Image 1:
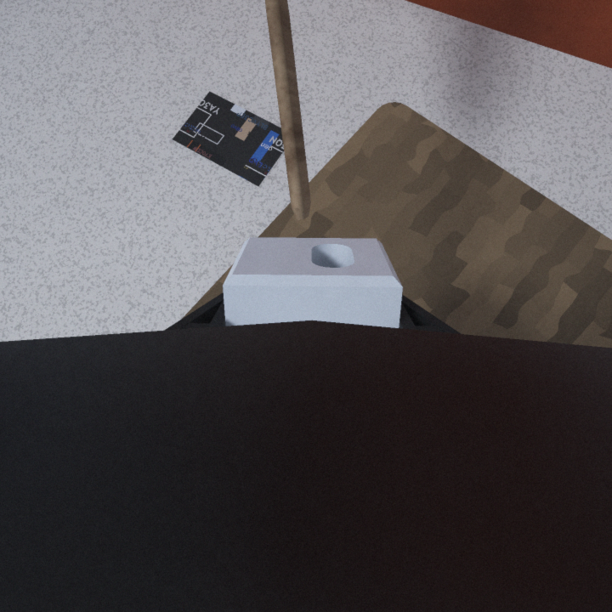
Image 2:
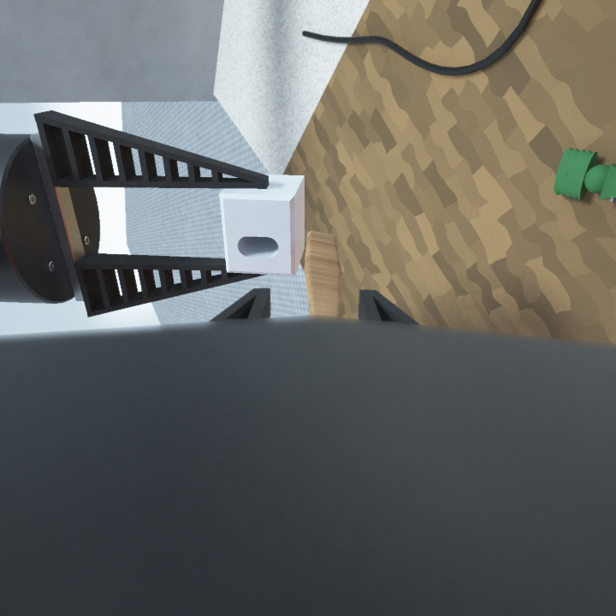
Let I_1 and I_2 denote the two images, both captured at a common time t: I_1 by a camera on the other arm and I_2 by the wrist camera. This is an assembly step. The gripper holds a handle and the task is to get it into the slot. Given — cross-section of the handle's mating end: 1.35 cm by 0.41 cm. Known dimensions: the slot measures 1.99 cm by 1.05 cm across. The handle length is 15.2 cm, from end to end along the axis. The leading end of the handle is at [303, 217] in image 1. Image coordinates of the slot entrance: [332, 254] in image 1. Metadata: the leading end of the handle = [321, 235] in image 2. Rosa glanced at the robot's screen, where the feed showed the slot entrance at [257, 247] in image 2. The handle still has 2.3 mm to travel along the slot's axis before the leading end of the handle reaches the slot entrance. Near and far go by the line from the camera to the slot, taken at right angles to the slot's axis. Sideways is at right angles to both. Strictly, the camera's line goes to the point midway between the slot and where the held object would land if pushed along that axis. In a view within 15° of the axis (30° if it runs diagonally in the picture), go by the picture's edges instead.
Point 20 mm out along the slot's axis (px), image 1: [334, 173]
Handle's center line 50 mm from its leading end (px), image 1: [281, 38]
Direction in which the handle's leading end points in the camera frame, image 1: [0.12, 0.94, 0.31]
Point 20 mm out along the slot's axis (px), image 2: [248, 263]
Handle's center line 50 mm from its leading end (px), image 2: [323, 266]
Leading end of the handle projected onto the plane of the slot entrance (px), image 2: [322, 233]
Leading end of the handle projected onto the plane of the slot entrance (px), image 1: [303, 225]

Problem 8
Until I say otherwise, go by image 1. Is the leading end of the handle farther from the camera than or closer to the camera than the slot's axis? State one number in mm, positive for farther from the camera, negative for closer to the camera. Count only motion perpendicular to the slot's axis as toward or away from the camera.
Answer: 30.7

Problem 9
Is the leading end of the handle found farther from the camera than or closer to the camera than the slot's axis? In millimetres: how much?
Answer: Farther, 30.7 mm

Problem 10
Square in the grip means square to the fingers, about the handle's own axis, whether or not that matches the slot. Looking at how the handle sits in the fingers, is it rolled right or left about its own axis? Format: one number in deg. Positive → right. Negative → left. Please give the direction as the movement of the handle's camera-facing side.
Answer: -11

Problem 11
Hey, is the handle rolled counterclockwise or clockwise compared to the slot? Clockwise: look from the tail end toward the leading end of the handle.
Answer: Clockwise

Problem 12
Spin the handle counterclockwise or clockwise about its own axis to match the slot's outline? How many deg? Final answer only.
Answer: Counterclockwise, 11°

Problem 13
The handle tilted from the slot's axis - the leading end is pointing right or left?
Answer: Right

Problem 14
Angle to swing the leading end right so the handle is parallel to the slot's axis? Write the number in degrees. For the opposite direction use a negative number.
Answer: -7

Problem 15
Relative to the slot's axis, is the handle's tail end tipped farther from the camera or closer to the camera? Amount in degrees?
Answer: Farther, 5°

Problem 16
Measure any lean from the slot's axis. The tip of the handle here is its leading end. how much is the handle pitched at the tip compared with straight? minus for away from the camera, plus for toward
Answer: +5°

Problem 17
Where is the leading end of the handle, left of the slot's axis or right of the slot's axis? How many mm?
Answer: Left, 8.4 mm

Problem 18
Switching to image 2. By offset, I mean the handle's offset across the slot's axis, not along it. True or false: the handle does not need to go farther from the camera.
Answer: False

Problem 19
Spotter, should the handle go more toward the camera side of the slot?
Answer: No
